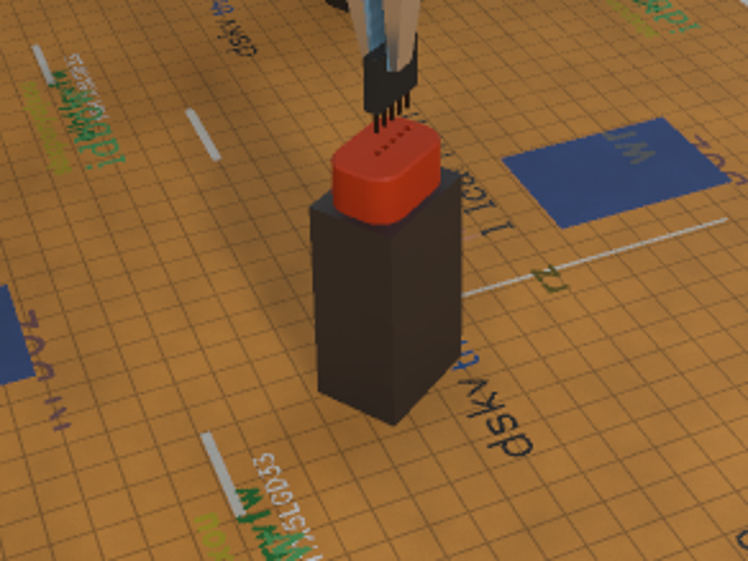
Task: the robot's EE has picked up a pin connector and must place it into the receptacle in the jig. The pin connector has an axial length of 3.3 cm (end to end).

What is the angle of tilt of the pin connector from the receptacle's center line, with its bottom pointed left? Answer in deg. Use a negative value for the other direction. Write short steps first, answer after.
Bottom at [392, 120]
20 mm back along its center line: [391, 73]
If it were straight, that would be at [391, 73]
The difference has a component of 0.0 px left
At about 2.72 px/mm, that's 0.0 / 2.72 = 0.0 mm
Its rear end leans asin(0.0 / 20) = 0° that way
Answer: 0
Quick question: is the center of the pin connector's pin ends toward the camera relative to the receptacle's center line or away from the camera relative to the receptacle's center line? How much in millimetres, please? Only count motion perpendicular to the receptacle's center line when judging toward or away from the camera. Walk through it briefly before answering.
Bottom at [392, 120], receptacle at [392, 140]
Gap along the axis ≈ 8.9 mm
Pushed straight in, it lands at [392, 140]
Its miss has a component of 0.0 px toward the camera
Scale that way ≈ 1.45 px/mm
Offset = 0.0 / 1.45 = 0.0 mm
Answer: 0.0 mm
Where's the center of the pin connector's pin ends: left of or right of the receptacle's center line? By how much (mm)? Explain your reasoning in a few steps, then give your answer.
Bottom at [392, 120], receptacle at [392, 140]
Gap along the axis ≈ 8.9 mm
Pushed straight in, it lands at [392, 140]
Its miss has a component of 0.0 px right
Scale that way ≈ 2.66 px/mm
Offset = 0.0 / 2.66 = 0.0 mm
Answer: 0.0 mm
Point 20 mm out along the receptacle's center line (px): [391, 94]
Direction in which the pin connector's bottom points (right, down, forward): [0.00, 0.89, 0.46]
